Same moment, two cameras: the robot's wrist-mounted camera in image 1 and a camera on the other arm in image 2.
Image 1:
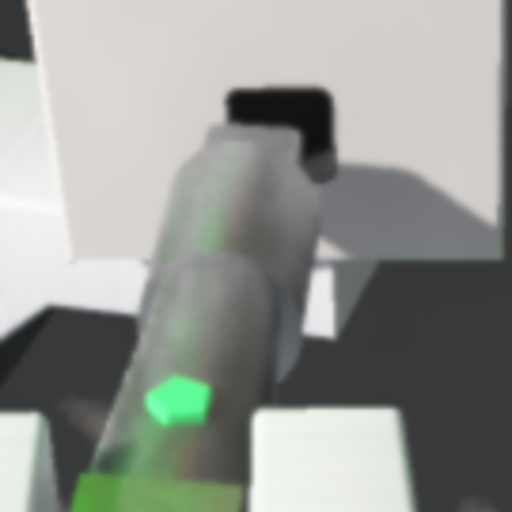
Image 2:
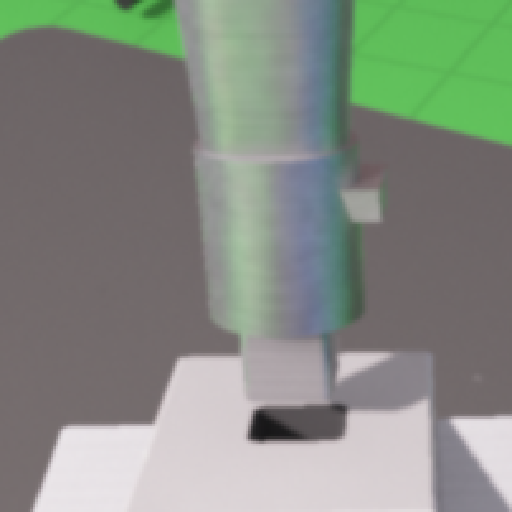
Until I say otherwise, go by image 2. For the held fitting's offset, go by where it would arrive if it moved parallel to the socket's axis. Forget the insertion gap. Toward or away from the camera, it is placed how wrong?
Too much toward the camera
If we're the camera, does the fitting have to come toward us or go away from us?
away from us
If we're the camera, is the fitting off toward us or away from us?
toward us
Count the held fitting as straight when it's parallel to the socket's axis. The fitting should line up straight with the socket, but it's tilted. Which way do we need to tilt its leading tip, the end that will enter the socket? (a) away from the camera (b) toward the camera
b
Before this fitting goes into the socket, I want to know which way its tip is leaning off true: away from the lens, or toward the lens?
Away from the lens
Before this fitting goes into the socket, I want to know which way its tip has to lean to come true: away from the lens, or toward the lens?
Toward the lens
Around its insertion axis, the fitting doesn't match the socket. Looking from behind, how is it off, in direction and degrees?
Clockwise by 3.9°
